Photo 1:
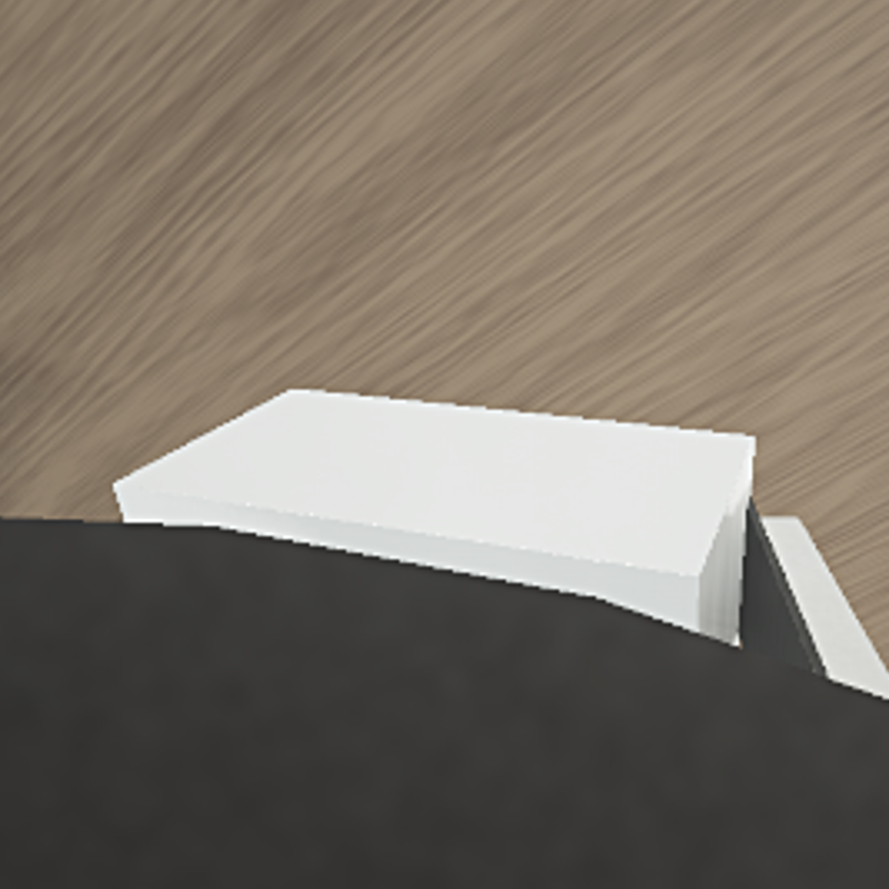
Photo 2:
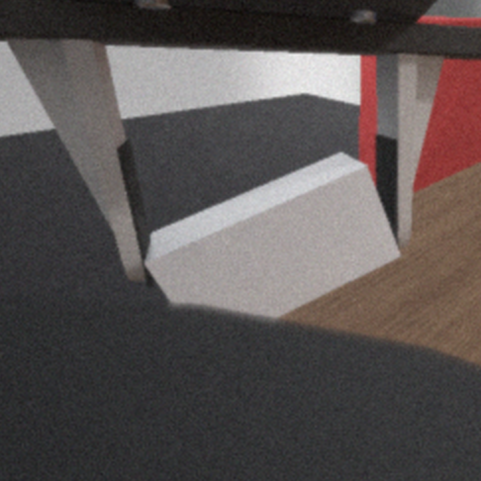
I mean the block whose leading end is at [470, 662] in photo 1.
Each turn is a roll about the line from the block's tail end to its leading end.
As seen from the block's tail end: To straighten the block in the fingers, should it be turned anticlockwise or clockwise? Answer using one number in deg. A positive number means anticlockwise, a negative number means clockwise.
20
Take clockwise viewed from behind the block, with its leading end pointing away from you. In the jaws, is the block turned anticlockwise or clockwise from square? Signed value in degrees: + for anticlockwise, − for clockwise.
-20
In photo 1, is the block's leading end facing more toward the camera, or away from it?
away
